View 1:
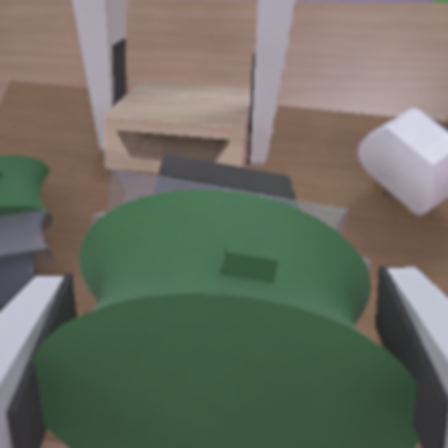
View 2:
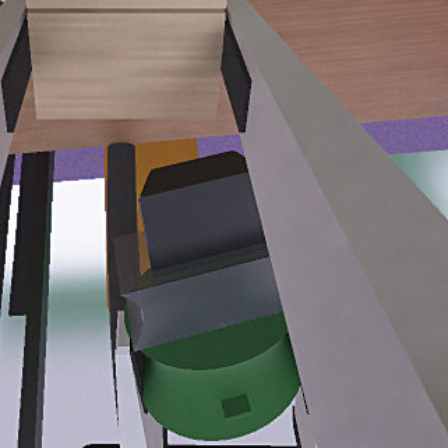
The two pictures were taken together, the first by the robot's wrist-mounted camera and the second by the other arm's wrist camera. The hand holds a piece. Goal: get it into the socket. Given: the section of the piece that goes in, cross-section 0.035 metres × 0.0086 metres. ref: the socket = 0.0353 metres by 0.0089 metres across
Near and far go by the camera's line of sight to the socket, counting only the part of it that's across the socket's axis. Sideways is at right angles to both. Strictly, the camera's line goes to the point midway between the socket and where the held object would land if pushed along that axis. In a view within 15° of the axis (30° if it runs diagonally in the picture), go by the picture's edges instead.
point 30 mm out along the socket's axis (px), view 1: [149, 183]
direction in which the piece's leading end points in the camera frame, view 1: [-0.02, -0.36, 0.93]
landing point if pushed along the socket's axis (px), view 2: [202, 99]
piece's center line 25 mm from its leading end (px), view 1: [225, 215]

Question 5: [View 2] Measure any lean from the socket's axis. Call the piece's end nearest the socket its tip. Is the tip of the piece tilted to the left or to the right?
The tip is tilted to the left.

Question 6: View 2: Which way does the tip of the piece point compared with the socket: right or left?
Left
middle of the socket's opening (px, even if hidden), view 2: [126, 95]
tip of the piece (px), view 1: [224, 178]
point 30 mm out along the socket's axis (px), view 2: [126, 179]

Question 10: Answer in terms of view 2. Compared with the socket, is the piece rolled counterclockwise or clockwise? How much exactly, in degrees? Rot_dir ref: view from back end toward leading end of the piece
9 deg clockwise

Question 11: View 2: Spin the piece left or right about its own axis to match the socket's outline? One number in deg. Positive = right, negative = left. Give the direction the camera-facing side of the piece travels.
-9
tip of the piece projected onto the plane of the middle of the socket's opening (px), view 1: [235, 149]
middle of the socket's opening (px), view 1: [172, 148]
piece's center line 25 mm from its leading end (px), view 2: [204, 233]
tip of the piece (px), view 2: [196, 171]
